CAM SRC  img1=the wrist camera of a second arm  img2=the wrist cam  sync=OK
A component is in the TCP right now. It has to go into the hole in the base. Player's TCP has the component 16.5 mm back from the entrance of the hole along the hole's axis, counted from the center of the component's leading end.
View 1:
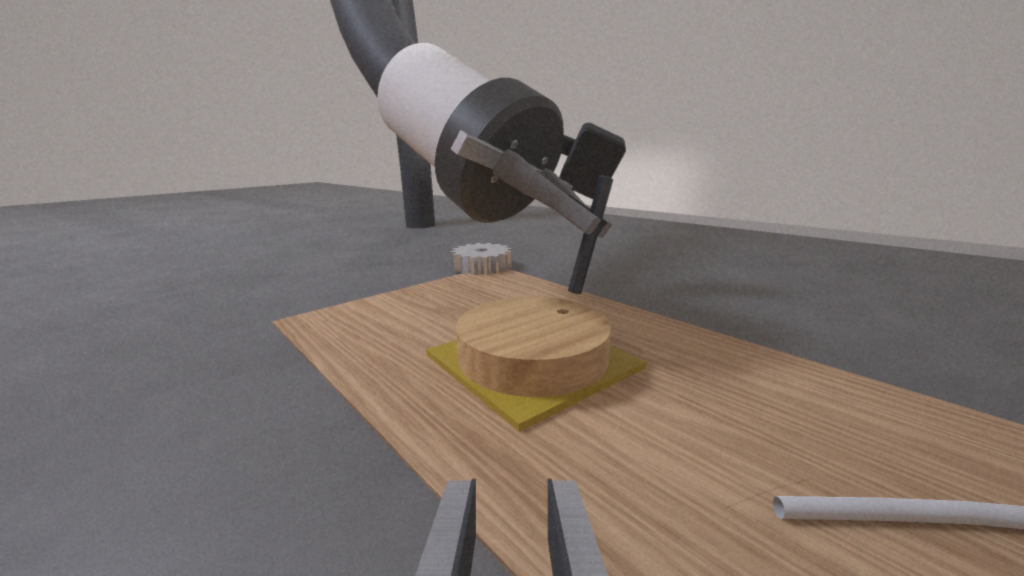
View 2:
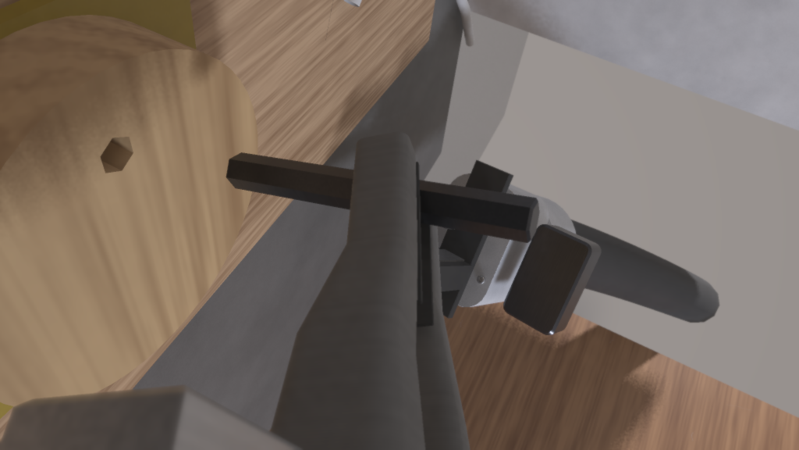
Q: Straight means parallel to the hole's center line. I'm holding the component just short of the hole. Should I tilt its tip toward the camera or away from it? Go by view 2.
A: Toward the camera.
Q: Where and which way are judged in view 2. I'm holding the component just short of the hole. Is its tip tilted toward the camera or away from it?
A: Away from the camera.
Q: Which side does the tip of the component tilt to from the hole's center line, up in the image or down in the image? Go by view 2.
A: Down
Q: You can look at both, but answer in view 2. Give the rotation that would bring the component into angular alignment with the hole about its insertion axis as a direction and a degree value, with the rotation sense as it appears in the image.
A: clockwise 18 deg
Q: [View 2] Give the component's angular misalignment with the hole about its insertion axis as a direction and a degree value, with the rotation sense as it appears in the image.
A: anticlockwise 18 deg
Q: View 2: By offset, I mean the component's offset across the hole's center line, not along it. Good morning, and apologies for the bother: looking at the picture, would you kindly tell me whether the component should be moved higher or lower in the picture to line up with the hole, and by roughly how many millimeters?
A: Lower, by 7.4 mm
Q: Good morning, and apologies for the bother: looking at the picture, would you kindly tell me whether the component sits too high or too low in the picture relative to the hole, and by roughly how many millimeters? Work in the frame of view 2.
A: Too high, by 7.4 mm
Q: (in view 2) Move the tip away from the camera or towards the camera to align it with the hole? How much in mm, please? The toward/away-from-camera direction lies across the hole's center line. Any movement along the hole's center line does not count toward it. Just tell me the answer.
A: Towards, 12.8 mm
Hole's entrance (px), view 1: [563, 311]
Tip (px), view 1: [574, 293]
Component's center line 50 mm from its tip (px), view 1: [600, 200]
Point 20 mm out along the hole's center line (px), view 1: [564, 278]
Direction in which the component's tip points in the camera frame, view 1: [-0.24, 0.96, 0.16]
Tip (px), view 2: [236, 170]
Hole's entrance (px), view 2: [117, 154]
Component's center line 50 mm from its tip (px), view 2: [464, 209]
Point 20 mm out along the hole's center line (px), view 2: [203, 196]
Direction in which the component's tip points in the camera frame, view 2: [-0.90, -0.17, 0.40]
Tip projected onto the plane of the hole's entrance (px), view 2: [172, 139]
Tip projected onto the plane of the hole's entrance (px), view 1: [573, 321]
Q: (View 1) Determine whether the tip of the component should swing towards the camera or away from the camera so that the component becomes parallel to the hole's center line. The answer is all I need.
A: Away
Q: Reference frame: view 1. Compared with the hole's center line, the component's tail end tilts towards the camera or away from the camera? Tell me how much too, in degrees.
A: Away, 12 degrees
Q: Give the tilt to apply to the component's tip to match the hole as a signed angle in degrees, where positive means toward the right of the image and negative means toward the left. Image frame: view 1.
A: +13°
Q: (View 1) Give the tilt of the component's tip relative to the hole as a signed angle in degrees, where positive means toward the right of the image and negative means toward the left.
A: -13°
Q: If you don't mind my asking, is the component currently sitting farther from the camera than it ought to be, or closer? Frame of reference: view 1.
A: closer
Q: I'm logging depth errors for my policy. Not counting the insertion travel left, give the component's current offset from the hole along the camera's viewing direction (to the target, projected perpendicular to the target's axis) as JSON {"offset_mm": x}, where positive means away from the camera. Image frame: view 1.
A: {"offset_mm": -13.7}
